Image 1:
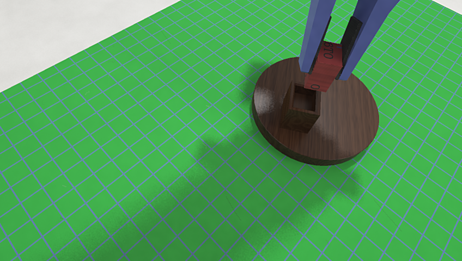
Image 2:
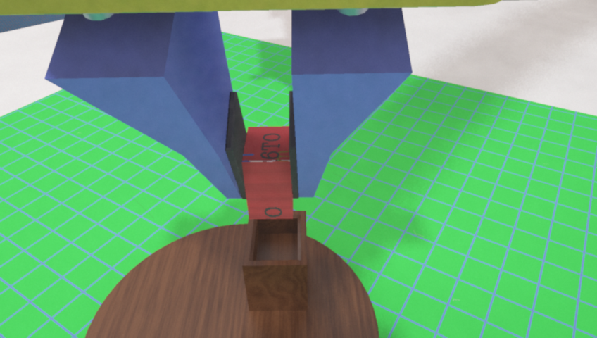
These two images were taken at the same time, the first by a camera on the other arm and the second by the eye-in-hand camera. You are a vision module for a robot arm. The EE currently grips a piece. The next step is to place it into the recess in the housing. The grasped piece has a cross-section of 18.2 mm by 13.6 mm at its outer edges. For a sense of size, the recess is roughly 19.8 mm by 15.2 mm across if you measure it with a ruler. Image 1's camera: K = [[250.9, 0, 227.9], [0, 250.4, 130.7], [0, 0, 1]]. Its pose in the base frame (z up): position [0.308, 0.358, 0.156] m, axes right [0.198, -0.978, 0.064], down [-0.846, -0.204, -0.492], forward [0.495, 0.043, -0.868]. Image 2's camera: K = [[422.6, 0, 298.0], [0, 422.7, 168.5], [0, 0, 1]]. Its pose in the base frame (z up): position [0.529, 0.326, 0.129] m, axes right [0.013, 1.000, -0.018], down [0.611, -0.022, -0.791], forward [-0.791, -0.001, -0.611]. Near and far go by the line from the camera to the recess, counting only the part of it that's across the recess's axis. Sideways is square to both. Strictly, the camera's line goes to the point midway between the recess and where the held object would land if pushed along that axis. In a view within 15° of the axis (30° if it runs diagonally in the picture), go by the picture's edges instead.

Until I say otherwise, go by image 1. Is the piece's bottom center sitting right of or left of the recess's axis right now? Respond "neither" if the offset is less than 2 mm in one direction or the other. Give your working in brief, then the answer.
Bottom at (315, 79), recess at (305, 97)
Gap along the axis ≈ 18.0 mm
Pushed straight in, it lands at (306, 96)
Its miss has a component of 0.2 px right
Scale that way ≈ 1.47 px/mm
Offset = 0.2 / 1.47 = 0.1 mm
Answer: neither
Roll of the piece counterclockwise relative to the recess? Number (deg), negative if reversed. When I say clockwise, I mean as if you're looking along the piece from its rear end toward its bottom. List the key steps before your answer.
Across its bottom, its midline runs from (304, 77) to (326, 81)
Matched to the recess, that would run from (304, 77) to (326, 81)
So it's rolled about 0°
Answer: 0
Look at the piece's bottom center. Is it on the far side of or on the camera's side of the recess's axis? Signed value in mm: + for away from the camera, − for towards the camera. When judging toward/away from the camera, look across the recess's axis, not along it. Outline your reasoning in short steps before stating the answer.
Image 1: bottom at (315, 79), recess at (305, 97)
Image 2: bottom at (272, 199), recess at (276, 236)
Let g be the gap along the axis, d the offset away from image 1's camera, and s the offset to the right in image 1
s ≈ 0.1 mm
In image 1 it looks 12.6 mm out along the axis: 0.67 g + 0.74 d = 12.6
In image 2 it looks 12.0 mm out along the axis: 0.69 g - 0.67 d + 0.29 s = 12.0
Solving: g = 18.0 mm, d = 0.7 mm
Answer: +0.7
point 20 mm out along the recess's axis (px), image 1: (316, 77)
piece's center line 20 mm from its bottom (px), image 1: (328, 55)
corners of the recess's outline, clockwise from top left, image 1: (295, 84), (316, 88), (315, 110), (293, 106)
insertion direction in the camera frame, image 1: [-0.06, 0.49, 0.87]
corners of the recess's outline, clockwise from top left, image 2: (256, 216), (297, 216), (297, 257), (252, 258)
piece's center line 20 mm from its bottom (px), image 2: (268, 148)
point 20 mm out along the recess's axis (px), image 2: (273, 193)
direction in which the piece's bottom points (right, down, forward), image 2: [0.02, 0.79, 0.61]
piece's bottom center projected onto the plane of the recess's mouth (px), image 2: (275, 237)
